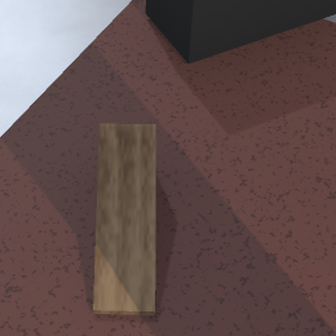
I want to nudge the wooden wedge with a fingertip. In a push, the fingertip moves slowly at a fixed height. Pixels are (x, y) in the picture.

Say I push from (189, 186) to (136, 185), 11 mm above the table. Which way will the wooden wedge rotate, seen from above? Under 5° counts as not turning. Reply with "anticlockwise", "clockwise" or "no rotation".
anticlockwise
